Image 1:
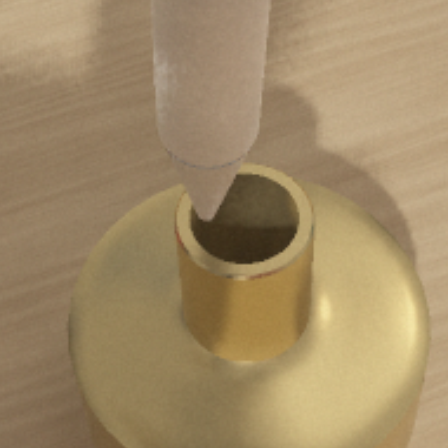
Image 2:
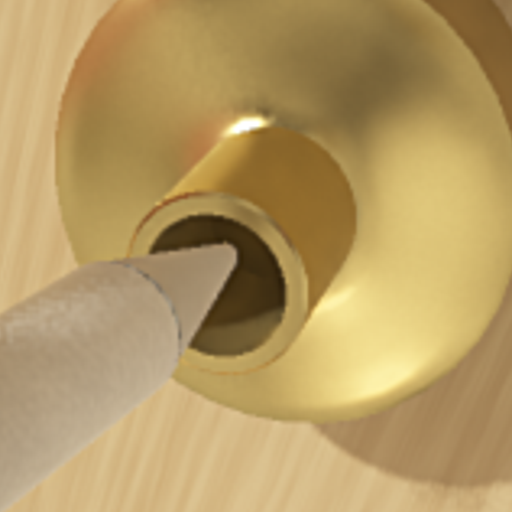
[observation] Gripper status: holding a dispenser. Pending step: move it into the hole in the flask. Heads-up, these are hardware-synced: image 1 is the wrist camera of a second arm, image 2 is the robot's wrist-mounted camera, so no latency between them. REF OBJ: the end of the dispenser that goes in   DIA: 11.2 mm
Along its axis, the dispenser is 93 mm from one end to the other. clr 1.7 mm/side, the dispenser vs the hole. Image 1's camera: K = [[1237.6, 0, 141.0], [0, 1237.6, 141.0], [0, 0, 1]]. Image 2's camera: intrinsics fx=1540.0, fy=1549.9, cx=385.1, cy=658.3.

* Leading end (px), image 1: (206, 213)
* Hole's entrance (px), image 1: (244, 217)
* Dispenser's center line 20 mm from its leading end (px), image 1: (207, 135)
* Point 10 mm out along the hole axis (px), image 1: (242, 173)
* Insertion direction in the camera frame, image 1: [0.08, 0.61, 0.79]
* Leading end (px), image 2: (226, 255)
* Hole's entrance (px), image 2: (215, 287)
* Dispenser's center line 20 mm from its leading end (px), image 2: (131, 320)
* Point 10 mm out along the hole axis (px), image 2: (184, 325)
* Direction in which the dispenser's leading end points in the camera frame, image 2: [0.32, -0.49, 0.81]
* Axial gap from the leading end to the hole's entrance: 3 mm
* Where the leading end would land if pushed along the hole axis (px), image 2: (235, 244)
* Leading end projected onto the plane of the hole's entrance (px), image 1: (207, 226)

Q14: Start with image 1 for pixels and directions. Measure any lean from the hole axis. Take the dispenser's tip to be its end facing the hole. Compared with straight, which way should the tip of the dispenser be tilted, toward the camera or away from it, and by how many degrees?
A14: Toward the camera, 8°

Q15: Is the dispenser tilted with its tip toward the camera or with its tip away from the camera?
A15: It's tilted 8° with its tip away from the camera.

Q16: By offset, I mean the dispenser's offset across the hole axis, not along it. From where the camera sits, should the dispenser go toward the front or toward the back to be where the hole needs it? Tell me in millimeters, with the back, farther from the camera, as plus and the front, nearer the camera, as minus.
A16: +1 mm

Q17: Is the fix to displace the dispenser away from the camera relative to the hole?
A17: Yes

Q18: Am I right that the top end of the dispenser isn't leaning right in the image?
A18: No

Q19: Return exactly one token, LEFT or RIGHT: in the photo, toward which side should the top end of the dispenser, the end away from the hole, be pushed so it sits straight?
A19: LEFT

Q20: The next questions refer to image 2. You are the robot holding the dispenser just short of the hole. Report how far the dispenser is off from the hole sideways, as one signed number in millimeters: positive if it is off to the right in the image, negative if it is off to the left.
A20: +2 mm

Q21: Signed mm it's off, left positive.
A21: -2 mm
